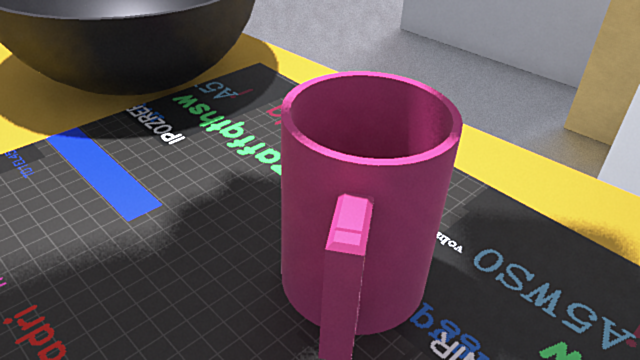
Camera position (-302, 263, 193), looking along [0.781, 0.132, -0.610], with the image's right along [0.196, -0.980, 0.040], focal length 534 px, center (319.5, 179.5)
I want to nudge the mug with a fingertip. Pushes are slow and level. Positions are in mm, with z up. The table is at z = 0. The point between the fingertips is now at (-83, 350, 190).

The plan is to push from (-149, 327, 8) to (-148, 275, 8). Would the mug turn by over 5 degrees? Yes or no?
Yes

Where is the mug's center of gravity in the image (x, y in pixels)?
(357, 222)
